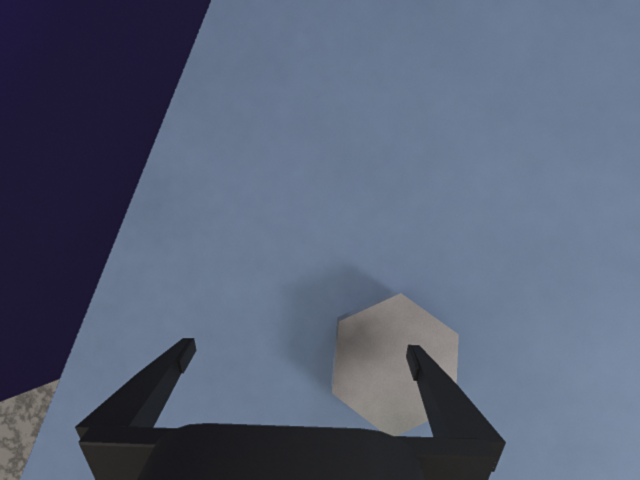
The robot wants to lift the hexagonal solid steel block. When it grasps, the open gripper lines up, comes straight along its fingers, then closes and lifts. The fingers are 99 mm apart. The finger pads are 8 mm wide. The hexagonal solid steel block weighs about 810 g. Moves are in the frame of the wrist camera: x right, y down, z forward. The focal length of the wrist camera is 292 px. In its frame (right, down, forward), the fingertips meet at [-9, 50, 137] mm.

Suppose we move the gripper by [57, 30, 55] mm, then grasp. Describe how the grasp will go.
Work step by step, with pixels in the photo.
Open fingertips: [317, 360] and [468, 364]
Their height above the table: 13 mm
Way in: clear.
The fingers overlap it by 11 mm from their tips.
Width at the pads: 77 mm
Once gripped, the pads press on it about 5° from head-on.
Weight: about 810 g
Center of mass: [392, 359]
The pads can hold that.
Answer: It's held firmly, and lifts cleanly.

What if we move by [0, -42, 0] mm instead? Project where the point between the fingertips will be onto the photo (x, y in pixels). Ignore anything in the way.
[300, 258]

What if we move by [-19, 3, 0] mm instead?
[259, 352]

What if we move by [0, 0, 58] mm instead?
[306, 315]

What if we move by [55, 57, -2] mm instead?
[419, 471]
